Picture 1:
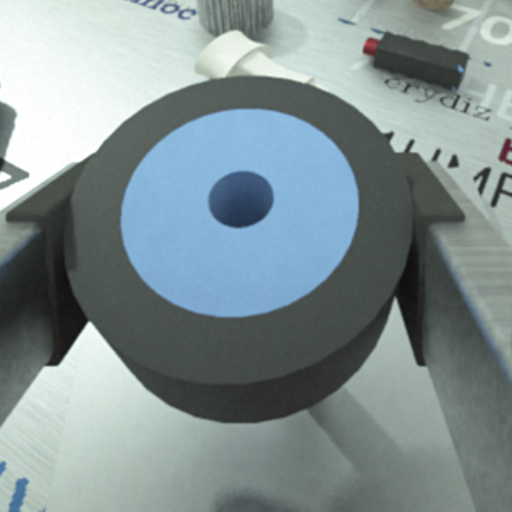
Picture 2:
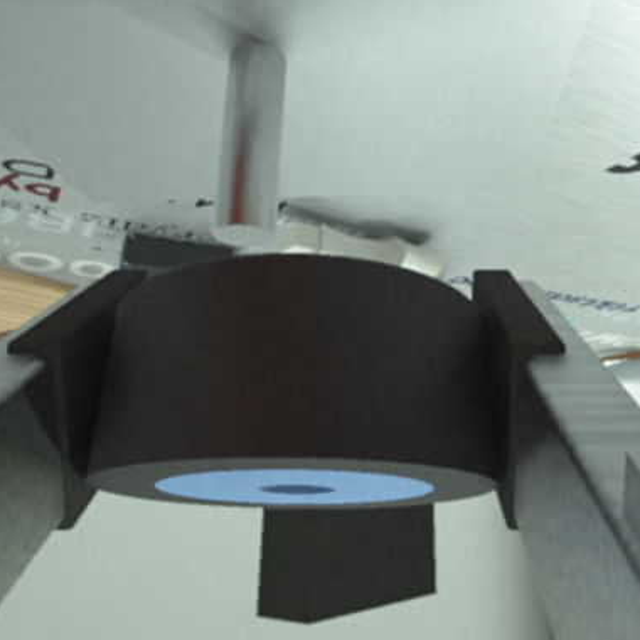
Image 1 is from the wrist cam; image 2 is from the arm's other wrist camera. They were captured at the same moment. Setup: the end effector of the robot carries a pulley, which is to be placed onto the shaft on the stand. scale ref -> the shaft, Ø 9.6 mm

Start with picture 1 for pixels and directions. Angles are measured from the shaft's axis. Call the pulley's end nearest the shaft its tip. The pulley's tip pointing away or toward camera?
away

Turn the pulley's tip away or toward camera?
toward

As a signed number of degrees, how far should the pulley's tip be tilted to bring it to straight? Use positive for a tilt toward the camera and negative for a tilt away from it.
+6.9°

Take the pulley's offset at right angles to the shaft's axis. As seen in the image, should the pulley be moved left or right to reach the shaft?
Right

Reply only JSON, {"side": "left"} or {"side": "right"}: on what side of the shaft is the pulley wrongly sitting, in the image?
{"side": "left"}

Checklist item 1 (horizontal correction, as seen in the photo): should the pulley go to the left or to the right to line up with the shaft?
Right

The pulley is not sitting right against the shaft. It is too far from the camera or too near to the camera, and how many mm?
Too far from the camera, by 1.8 mm.

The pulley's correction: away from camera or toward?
Toward the camera.

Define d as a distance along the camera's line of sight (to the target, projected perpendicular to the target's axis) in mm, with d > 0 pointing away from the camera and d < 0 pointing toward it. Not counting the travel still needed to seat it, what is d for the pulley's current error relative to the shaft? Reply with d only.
1.8
